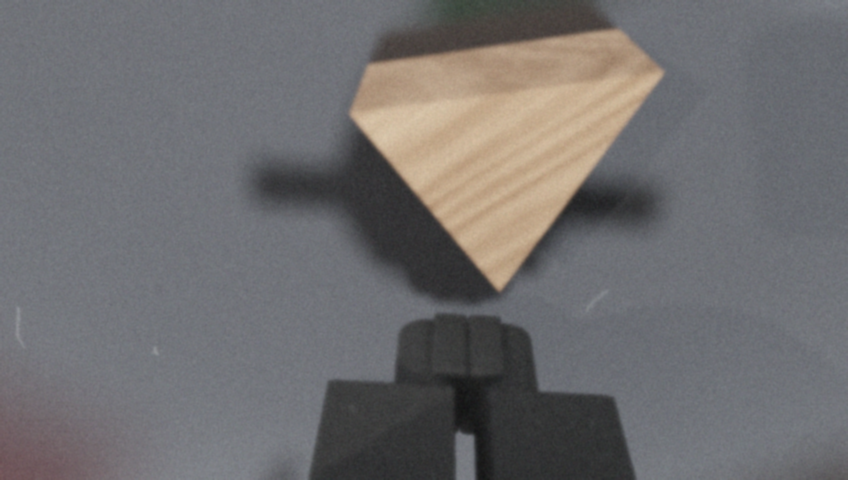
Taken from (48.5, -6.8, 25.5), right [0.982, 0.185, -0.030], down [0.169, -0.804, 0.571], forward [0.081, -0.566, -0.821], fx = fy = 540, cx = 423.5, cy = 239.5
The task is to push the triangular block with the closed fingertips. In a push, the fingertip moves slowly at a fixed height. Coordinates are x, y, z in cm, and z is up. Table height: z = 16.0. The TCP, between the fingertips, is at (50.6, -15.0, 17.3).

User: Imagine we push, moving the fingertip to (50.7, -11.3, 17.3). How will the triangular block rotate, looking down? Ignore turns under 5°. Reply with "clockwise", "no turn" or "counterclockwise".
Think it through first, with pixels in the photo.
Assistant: The push goes from (462, 347) to (514, 201).
In the photo, it goes mostly up.
The center of mass is at (495, 138). Projected to the push's height, it's at (496, 143).
The push's line passes right of the center of mass.
Pushing up, right of the center of mass, turns it counterclockwise.
Answer: counterclockwise
